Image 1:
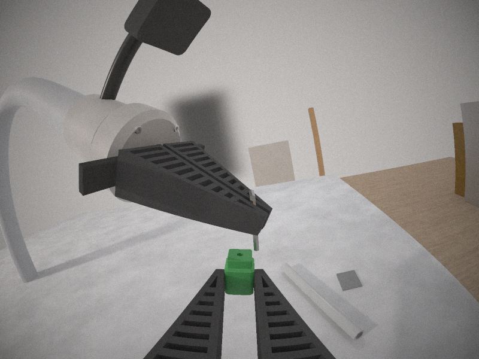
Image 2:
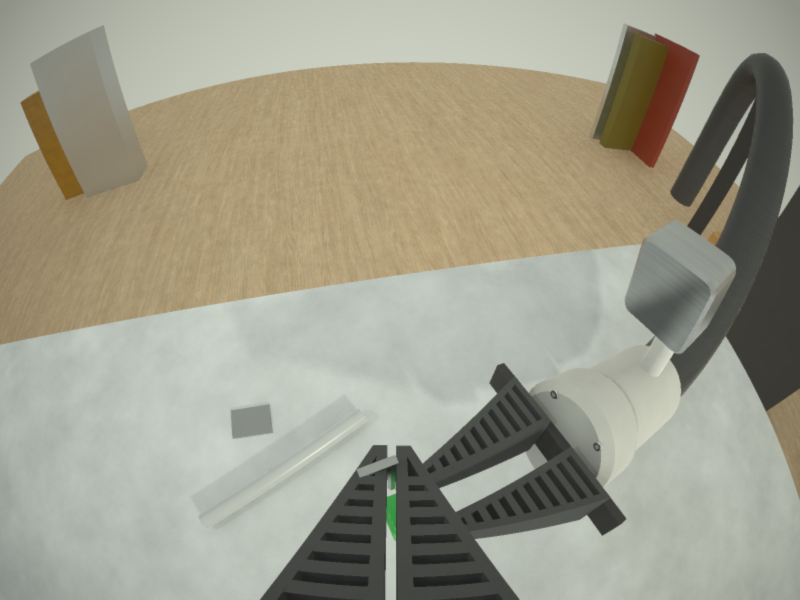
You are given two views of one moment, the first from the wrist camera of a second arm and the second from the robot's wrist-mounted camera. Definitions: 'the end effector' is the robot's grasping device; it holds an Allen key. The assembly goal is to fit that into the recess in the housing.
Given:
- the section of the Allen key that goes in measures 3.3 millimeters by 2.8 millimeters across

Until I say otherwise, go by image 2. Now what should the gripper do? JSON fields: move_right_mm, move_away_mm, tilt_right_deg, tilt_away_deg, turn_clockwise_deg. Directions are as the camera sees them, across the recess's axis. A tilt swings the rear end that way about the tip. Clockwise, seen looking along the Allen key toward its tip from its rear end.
{"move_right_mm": 4.3, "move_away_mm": -8.3, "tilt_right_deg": -3, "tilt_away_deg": 5, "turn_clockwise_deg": 2}
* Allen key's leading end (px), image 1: (256, 249)
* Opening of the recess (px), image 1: (239, 254)
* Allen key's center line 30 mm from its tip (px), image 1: (252, 198)
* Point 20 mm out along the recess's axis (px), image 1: (240, 221)
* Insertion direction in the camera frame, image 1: [-0.01, 0.99, 0.17]
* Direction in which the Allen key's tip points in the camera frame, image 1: [0.09, 0.98, 0.19]
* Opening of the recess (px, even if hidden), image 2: (405, 506)
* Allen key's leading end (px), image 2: (391, 486)
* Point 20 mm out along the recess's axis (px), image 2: (404, 490)
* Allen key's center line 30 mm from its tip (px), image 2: (391, 462)
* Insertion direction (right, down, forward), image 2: [0.04, 0.76, 0.65]
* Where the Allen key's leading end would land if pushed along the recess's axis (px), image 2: (391, 488)
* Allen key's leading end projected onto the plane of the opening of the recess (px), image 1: (256, 253)
